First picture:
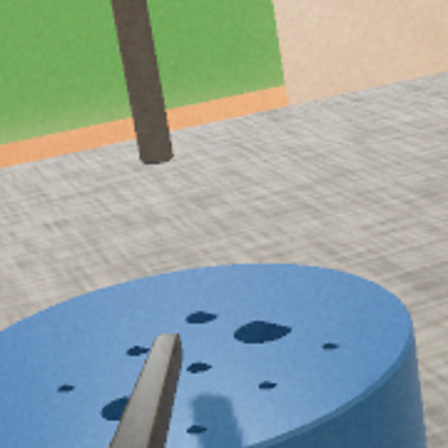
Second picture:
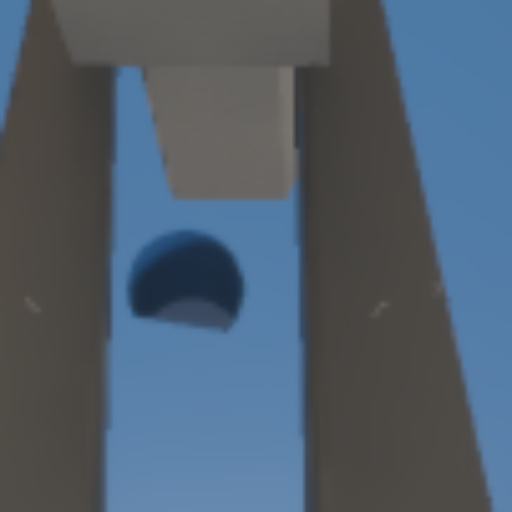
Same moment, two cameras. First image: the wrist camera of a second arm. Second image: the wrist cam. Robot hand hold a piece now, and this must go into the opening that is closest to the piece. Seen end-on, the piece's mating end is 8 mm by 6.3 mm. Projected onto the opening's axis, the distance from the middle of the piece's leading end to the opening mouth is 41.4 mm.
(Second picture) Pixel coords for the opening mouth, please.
[185, 288]

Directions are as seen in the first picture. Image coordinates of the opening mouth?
[202, 316]

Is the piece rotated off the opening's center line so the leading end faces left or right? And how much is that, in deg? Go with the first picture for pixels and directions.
left, 1°

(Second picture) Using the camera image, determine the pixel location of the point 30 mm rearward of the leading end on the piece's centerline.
[216, 52]

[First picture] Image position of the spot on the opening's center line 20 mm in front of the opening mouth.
[188, 243]

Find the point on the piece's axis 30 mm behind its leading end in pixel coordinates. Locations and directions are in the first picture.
[134, 34]

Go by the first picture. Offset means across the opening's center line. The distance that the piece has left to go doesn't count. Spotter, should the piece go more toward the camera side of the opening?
Yes

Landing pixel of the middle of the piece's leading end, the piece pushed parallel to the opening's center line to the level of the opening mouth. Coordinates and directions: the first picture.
[188, 317]

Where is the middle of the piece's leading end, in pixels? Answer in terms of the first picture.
[157, 160]

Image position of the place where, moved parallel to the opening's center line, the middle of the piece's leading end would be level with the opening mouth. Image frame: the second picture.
[233, 271]

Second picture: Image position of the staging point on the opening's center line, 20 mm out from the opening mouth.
[180, 243]

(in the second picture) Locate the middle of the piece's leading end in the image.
[231, 164]

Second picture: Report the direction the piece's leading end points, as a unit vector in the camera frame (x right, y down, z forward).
[0.06, 0.32, 0.95]

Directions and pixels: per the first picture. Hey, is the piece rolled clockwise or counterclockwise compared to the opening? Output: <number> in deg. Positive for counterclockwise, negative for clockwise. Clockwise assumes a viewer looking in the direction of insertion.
+8

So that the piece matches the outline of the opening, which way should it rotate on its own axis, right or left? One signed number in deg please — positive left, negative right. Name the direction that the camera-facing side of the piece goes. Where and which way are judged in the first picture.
+8
